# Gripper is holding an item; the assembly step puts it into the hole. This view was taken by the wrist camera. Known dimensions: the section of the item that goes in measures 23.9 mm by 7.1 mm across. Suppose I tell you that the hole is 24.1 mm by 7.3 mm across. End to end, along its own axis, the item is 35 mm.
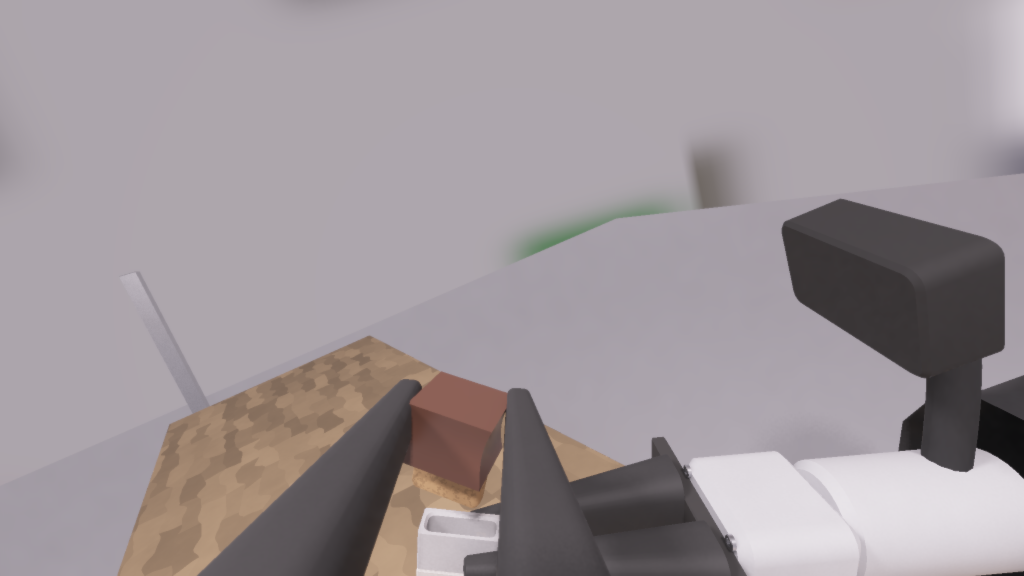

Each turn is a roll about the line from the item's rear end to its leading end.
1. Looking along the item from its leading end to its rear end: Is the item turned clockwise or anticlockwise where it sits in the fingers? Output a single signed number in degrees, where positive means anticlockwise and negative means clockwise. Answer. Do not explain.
15
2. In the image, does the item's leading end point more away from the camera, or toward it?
away
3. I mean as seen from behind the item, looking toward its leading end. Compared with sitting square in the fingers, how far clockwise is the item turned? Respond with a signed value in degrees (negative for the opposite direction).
15
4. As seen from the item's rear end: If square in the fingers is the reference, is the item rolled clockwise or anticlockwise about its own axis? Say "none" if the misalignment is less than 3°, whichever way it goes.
clockwise
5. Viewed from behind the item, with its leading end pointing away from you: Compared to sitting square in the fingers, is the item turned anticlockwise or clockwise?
clockwise
